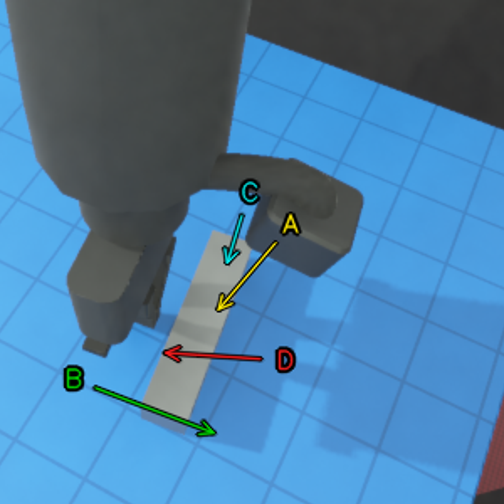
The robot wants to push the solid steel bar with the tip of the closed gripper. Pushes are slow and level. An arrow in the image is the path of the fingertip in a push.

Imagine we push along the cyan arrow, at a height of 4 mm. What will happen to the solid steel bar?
It slides along with almost no turn.
